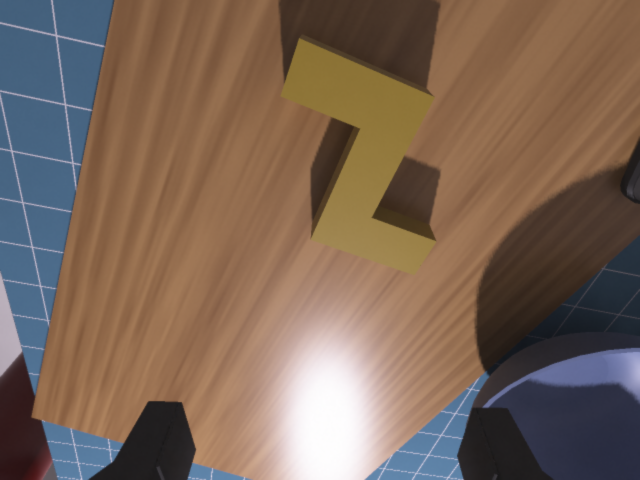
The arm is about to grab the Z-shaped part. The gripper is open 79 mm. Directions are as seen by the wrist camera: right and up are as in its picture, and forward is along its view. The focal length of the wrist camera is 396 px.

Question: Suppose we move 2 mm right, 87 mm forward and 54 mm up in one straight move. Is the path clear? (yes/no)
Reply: no
